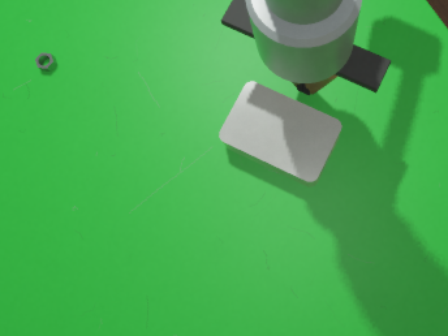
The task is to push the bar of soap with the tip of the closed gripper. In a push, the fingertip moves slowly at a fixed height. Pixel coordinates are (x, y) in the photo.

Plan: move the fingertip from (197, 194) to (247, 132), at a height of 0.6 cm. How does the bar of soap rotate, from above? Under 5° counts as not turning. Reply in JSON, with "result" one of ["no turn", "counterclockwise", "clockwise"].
{"result": "clockwise"}
